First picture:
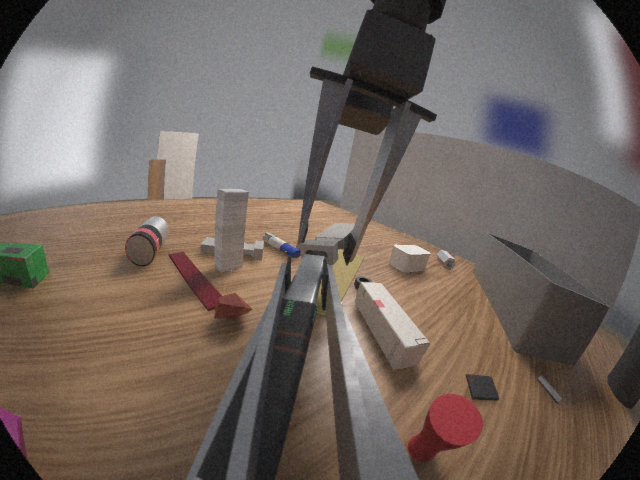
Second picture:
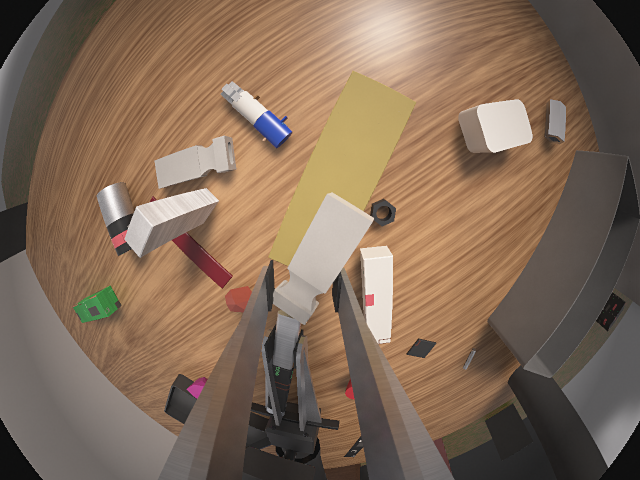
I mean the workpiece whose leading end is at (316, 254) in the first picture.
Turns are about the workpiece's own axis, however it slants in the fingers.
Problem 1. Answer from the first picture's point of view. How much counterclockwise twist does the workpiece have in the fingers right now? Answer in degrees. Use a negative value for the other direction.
24

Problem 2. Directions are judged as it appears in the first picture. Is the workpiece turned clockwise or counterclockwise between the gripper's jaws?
counterclockwise

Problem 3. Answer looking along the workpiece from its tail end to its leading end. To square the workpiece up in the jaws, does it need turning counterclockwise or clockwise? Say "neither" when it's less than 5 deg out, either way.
counterclockwise

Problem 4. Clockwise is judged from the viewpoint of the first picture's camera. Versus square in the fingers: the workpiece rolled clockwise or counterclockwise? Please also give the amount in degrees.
counterclockwise, 24 deg
